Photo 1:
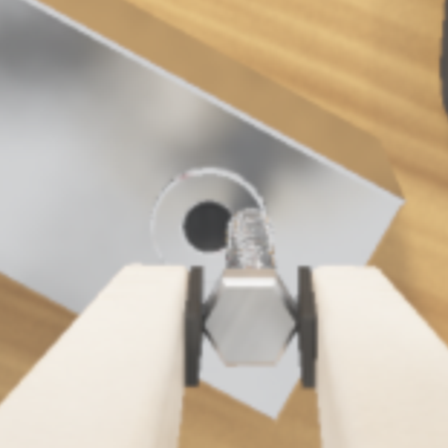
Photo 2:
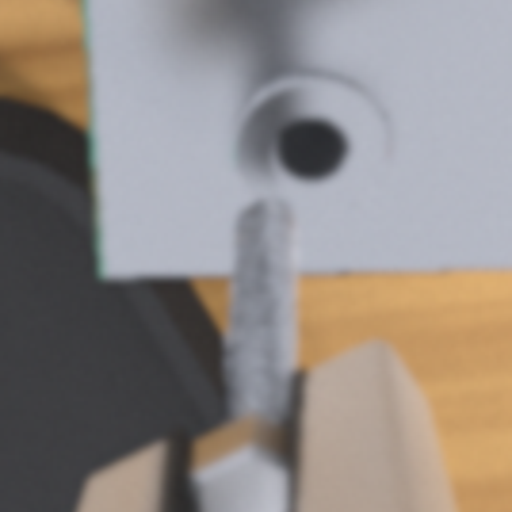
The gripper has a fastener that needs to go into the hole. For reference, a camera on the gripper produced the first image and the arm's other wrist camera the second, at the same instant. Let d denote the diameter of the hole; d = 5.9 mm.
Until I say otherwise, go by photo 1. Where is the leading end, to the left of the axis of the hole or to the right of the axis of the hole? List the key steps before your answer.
Leading end at [250, 229], hole at [209, 227]
Gap along the axis ≈ 5.5 mm
Pushed straight in, it lands at [250, 218]
Its miss has a component of 41.4 px to the right
Scale that way ≈ 9.09 px/mm
Offset = 41.4 / 9.09 = 4.6 mm
Final answer: Right

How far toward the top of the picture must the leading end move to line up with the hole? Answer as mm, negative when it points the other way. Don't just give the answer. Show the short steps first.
Leading end at [250, 229], hole at [209, 227]
Gap along the axis ≈ 5.5 mm
Pushed straight in, it lands at [250, 218]
Its miss has a component of 9.6 px toward the top of the picture
Scale that way ≈ 8.87 px/mm
Offset = 9.6 / 8.87 = 1.1 mm
Final answer: -1.1

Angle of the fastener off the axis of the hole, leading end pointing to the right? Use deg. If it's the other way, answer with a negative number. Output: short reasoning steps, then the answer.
Leading end at [250, 229]
30 mm back along its center line: [250, 303]
If it were straight, that would be at [250, 303]
The difference has a component of 0.0 px to the left
At about 11.13 px/mm, that's 0.0 / 11.13 = 0.0 mm
Its rear end leans asin(0.0 / 30) = 0° that way
Final answer: 0
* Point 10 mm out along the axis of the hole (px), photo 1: [206, 248]
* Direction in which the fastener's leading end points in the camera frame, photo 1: [0.05, -0.19, 0.98]
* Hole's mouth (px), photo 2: [311, 151]
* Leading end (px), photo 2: [267, 220]
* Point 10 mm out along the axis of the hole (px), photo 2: [310, 214]
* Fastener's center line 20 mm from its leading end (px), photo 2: [260, 362]
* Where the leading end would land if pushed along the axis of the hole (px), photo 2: [268, 186]

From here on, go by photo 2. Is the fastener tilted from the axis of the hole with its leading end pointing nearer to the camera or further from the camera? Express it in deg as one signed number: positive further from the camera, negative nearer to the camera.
0
